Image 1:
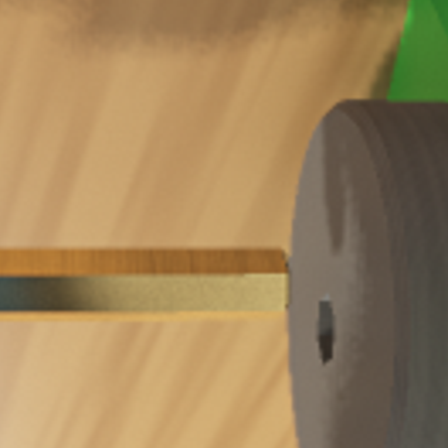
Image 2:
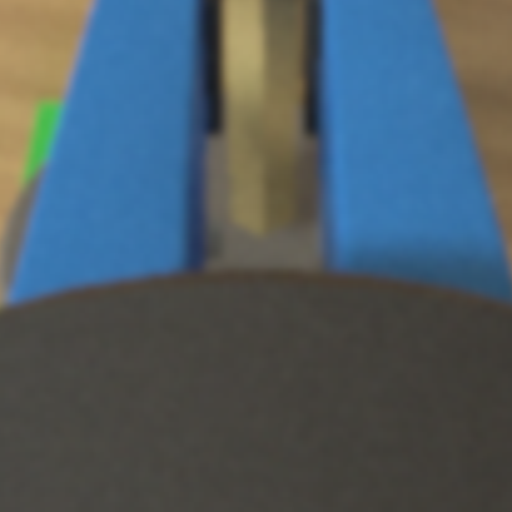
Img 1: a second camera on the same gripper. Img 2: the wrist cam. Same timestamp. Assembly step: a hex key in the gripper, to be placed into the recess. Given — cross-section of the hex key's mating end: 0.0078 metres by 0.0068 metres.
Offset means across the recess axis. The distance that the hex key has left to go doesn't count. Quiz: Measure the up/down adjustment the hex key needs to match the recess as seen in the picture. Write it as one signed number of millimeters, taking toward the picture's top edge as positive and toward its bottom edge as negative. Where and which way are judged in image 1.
-5.0 mm
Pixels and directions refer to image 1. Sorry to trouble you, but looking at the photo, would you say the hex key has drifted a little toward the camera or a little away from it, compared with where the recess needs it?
toward
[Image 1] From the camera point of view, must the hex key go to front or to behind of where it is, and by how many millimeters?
To behind, 6.3 mm
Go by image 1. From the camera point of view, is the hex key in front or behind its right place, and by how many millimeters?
In front, 6.3 mm
